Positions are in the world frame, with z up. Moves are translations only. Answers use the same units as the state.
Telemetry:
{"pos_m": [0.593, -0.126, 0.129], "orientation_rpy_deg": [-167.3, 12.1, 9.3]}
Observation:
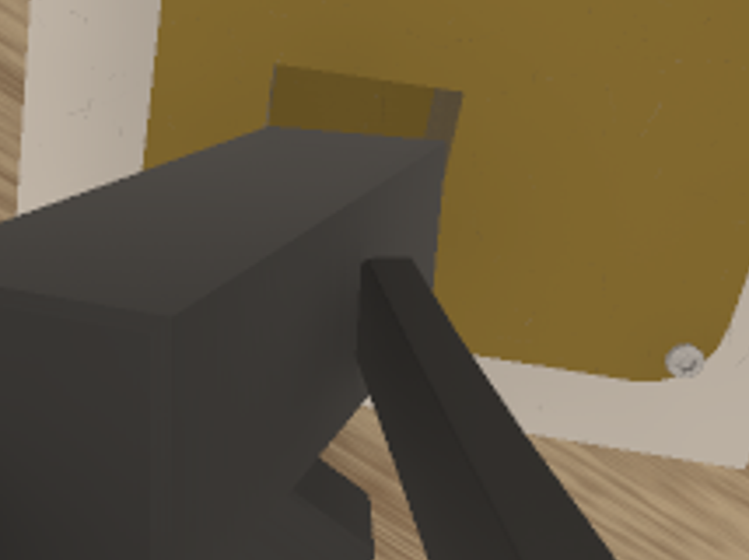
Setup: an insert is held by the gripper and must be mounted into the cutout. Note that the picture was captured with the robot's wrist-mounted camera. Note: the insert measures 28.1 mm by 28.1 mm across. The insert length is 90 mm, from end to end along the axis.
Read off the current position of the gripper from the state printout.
[0.593, -0.126, 0.129]

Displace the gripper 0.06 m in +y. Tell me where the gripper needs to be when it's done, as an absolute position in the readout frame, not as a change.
[0.593, -0.066, 0.129]
